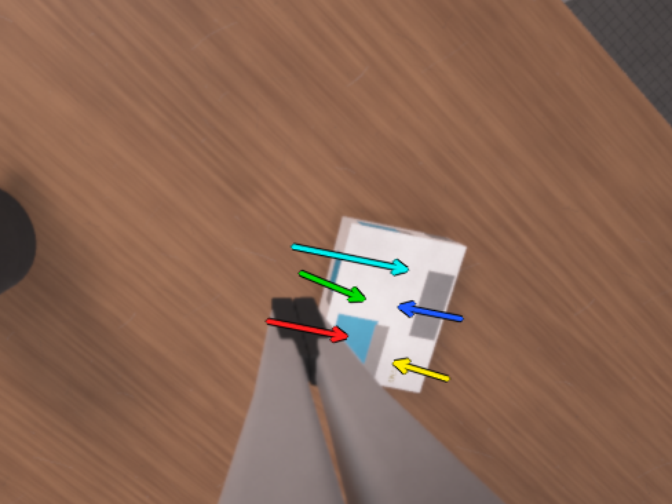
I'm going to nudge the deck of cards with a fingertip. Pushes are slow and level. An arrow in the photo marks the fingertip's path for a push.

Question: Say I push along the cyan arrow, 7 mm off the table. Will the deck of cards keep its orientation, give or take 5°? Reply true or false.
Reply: false
